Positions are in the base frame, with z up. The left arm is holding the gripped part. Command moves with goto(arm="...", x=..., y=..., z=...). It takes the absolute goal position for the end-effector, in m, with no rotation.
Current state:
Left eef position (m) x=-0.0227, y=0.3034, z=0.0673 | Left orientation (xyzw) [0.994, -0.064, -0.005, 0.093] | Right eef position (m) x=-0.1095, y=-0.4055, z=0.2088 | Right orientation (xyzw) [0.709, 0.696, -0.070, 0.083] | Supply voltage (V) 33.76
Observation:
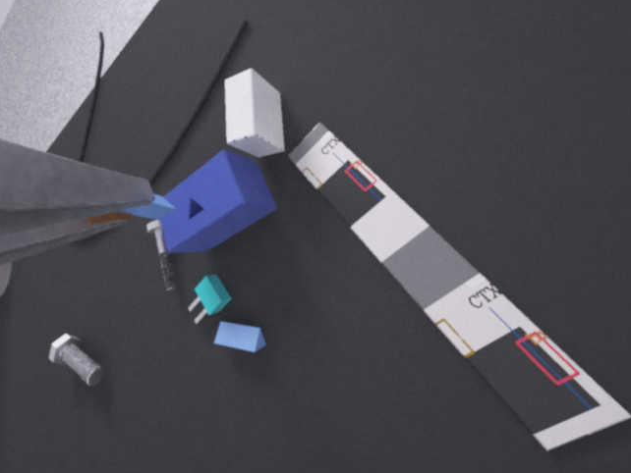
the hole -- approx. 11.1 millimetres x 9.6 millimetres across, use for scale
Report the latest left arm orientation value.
[0.994, -0.064, -0.005, 0.093]

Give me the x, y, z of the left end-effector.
x=-0.0227, y=0.3034, z=0.0673

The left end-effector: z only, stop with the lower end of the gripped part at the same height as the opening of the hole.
goto(arm="left", x=-0.0227, y=0.3034, z=0.0487)

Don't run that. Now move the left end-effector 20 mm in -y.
goto(arm="left", x=-0.0227, y=0.2834, z=0.0673)
